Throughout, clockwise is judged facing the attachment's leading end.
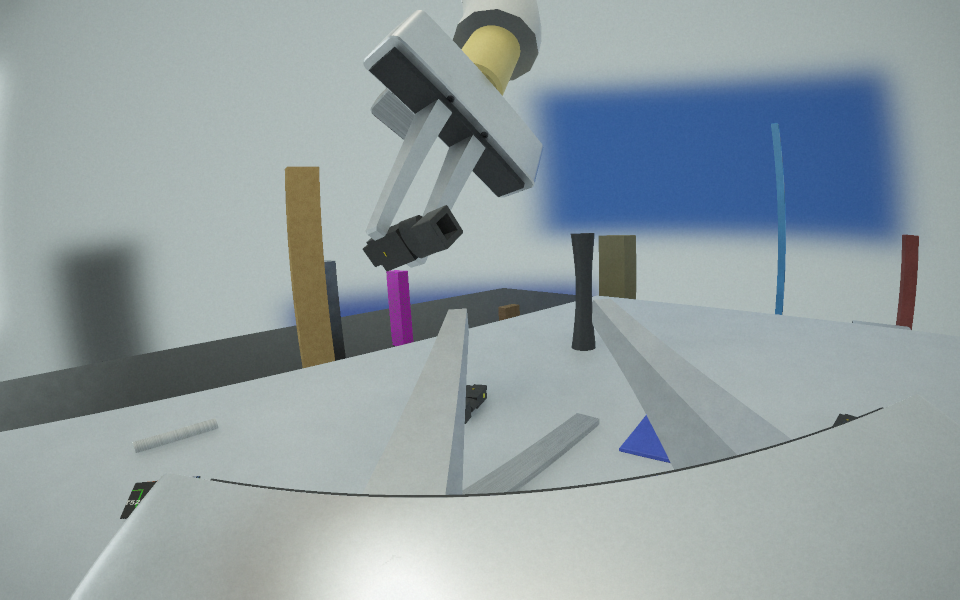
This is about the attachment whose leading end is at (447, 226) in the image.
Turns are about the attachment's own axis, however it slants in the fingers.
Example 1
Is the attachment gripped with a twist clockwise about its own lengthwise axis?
yes
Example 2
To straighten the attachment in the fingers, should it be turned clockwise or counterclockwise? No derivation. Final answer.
counterclockwise
